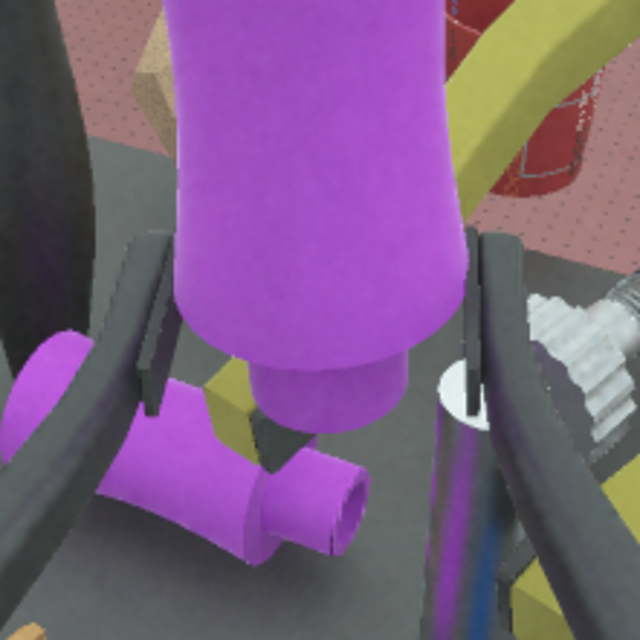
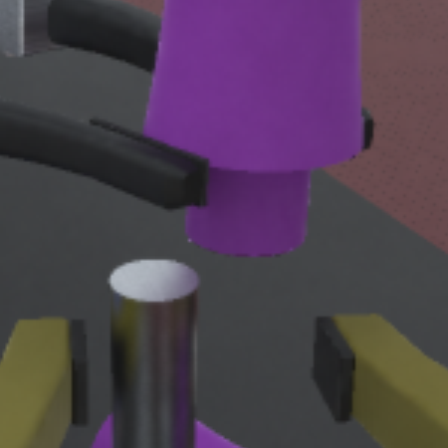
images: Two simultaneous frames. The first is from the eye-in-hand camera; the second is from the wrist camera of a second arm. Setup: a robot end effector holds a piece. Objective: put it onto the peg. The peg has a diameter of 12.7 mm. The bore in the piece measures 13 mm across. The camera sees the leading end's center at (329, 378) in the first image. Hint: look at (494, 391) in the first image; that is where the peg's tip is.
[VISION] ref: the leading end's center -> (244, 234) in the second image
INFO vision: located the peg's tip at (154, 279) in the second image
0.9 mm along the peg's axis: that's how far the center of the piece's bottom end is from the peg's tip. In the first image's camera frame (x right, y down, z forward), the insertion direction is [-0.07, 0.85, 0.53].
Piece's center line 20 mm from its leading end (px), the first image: (320, 236)
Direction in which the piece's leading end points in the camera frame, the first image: [0.00, 0.84, 0.55]
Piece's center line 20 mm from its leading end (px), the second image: (253, 105)
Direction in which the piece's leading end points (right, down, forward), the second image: [-0.01, 0.91, 0.41]
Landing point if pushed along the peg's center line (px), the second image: (244, 239)
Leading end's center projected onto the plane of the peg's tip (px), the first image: (329, 384)
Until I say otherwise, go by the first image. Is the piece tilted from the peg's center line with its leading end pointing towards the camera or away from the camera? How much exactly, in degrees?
1° away
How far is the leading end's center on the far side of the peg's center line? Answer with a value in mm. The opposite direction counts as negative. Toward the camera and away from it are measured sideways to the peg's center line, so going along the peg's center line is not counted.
-0.6
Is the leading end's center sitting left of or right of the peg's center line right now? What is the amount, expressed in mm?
18.8 mm left
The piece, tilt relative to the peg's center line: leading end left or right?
Right
